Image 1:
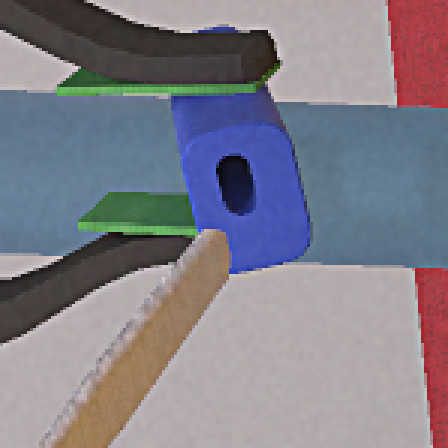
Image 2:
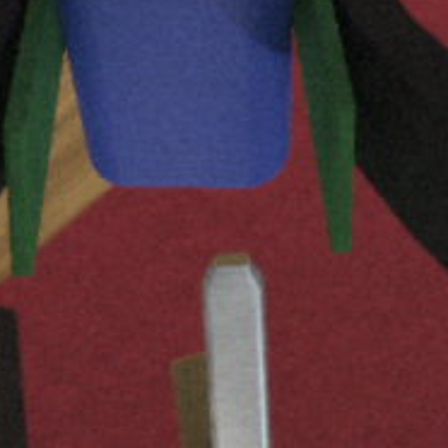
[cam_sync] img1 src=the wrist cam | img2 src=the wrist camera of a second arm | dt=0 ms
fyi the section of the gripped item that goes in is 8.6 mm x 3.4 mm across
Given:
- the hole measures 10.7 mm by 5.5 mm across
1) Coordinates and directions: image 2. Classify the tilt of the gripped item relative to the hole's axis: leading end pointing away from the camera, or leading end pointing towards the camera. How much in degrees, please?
Away, 21°
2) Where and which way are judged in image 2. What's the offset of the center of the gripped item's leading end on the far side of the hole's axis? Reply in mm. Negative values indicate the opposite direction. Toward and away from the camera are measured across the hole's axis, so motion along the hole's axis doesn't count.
-4.8
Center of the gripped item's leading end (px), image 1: (221, 246)
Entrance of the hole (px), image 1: (236, 185)
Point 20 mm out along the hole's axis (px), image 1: (249, 228)
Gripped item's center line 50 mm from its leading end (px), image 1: (95, 414)
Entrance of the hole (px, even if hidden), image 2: (213, 123)
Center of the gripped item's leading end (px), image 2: (231, 259)
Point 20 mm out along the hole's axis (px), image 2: (217, 194)
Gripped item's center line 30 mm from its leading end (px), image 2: (239, 418)
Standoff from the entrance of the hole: 29.4 mm
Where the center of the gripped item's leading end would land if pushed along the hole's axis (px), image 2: (226, 160)
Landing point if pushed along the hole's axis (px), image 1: (206, 181)
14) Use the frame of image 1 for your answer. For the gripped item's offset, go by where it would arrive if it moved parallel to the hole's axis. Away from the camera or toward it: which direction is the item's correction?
Away from the camera.
